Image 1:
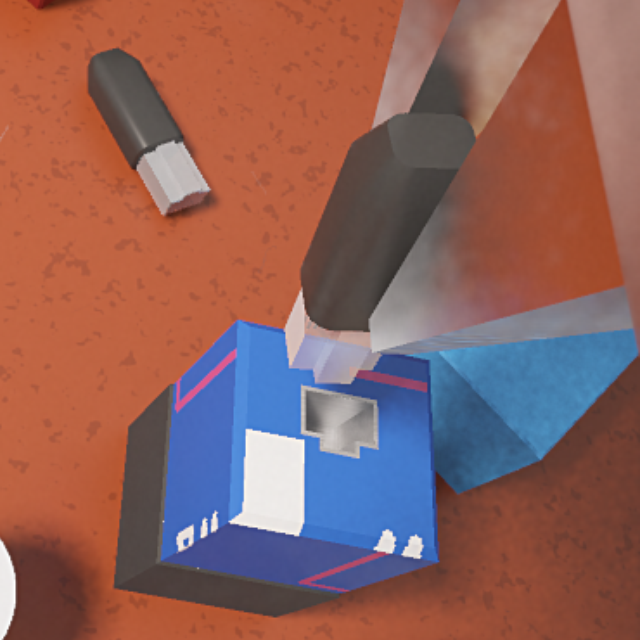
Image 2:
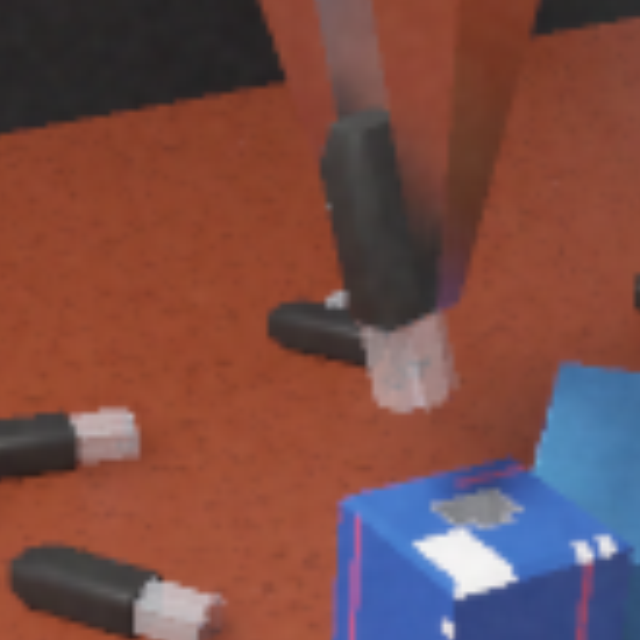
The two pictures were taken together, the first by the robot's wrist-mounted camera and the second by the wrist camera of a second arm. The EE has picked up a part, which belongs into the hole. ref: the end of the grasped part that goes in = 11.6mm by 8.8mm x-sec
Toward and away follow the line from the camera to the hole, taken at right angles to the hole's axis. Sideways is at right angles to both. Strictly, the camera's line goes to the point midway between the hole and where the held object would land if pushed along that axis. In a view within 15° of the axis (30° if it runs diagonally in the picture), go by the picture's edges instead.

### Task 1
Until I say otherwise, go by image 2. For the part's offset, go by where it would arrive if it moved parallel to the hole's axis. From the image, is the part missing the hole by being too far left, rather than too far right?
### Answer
Yes
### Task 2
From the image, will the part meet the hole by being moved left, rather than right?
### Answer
No
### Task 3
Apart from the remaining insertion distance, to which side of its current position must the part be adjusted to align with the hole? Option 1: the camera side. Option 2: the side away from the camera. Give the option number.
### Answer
2
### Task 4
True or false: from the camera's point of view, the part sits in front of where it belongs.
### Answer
True
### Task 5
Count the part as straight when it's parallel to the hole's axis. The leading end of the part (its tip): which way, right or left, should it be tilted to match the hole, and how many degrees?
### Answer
Left, 13°
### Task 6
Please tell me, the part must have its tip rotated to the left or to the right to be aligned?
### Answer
To the left.
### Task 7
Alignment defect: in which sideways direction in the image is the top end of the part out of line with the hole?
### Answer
Left
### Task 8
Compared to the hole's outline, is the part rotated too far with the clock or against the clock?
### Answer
against
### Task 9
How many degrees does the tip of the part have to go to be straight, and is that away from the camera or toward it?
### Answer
2°, toward the camera
